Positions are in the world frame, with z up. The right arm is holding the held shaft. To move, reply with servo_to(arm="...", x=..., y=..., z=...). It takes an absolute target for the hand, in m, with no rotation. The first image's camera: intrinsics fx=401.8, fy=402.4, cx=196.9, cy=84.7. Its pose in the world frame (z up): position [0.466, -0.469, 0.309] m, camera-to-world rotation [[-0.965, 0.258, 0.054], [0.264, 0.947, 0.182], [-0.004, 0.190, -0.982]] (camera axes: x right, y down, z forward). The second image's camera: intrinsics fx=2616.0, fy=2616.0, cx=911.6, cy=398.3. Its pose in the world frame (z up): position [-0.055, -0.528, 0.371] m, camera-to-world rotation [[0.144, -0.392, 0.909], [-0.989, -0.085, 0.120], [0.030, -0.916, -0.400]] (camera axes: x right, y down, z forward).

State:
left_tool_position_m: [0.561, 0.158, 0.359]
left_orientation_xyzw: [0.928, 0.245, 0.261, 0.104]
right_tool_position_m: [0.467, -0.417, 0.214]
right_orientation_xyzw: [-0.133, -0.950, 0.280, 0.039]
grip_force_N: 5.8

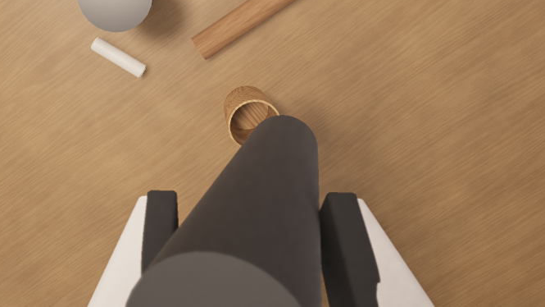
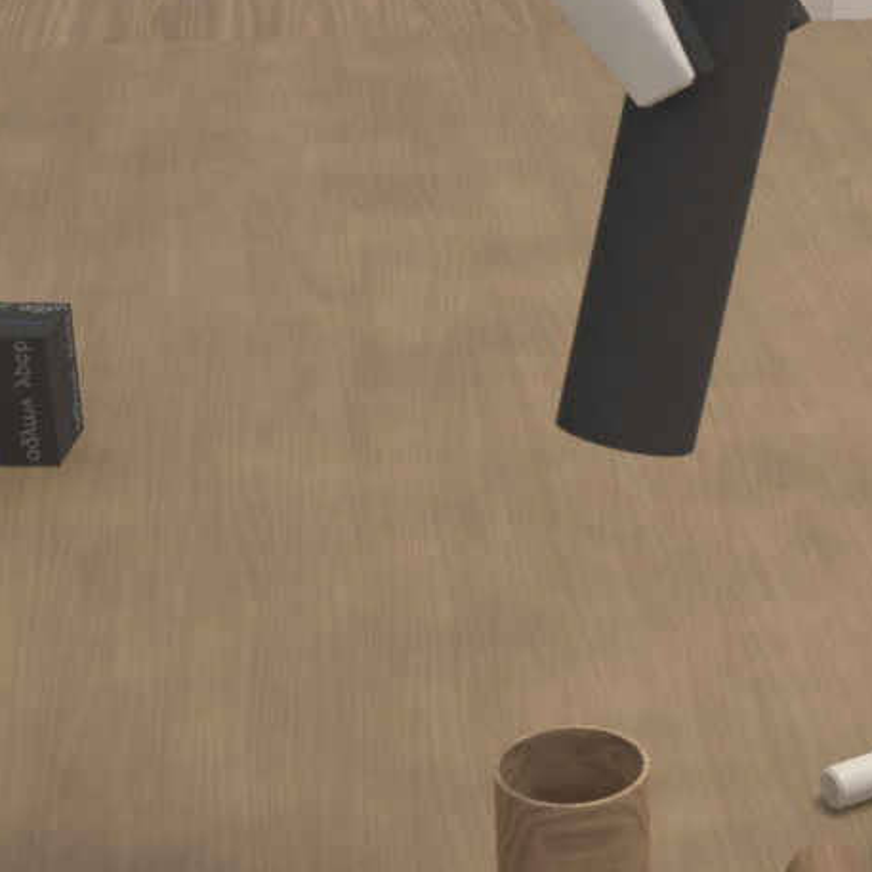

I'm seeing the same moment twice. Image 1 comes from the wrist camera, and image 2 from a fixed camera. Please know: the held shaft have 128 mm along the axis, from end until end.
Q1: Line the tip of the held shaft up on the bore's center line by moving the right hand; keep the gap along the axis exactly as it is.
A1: servo_to(arm="right", x=0.471, y=-0.402, z=0.214)
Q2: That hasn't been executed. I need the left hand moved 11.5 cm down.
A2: servo_to(arm="left", x=0.561, y=0.158, z=0.244)
